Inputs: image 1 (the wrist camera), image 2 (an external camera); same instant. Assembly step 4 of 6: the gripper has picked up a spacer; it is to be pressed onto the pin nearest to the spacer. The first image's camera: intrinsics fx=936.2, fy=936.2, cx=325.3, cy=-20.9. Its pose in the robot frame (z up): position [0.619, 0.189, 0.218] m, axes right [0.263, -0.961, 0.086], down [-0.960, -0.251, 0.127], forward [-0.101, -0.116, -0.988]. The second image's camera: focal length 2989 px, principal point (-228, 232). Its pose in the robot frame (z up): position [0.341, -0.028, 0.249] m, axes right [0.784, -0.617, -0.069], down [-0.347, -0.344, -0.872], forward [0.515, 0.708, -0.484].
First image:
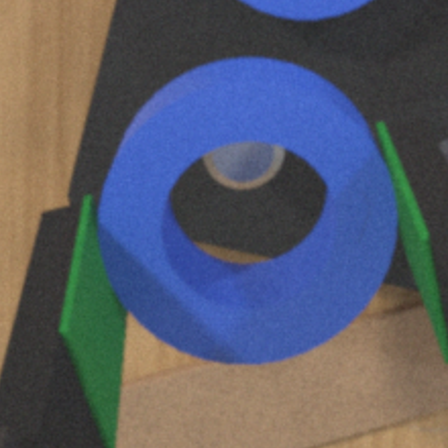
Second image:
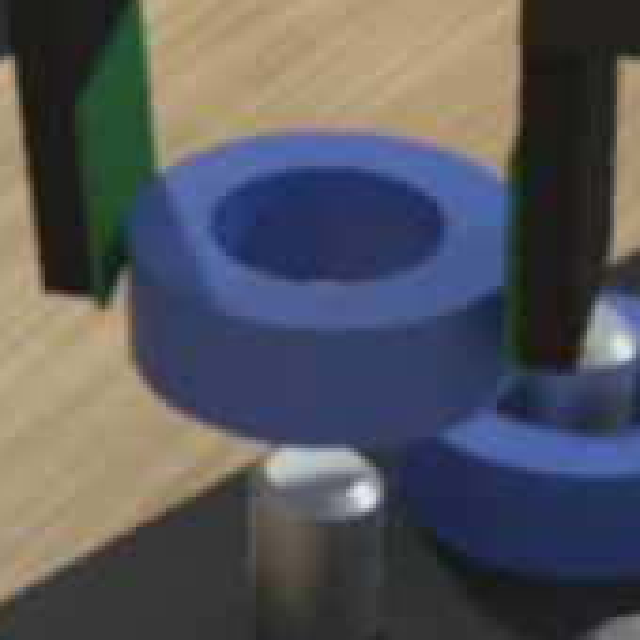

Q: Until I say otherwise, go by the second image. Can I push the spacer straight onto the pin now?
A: Yes. It's lined up and straight, so guide it straight on.
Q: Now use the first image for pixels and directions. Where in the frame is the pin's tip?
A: (243, 152)
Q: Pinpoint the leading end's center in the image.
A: (248, 188)
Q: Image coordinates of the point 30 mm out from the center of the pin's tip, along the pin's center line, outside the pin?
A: (243, 211)
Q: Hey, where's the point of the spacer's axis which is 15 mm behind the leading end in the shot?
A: (249, 223)
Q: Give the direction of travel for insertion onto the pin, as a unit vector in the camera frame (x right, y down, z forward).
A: [-0.09, -0.13, 0.99]
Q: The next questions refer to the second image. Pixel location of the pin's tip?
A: (316, 469)
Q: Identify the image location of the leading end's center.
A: (324, 341)
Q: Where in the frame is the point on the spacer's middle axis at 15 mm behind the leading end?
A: (327, 230)
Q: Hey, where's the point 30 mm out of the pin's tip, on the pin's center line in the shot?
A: (321, 251)
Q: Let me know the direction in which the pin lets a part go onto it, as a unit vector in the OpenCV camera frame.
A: [0.07, 0.87, 0.48]
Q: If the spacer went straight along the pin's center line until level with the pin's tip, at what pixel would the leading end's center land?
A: (321, 473)
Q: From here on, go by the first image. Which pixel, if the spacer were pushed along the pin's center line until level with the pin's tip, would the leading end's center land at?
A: (248, 154)
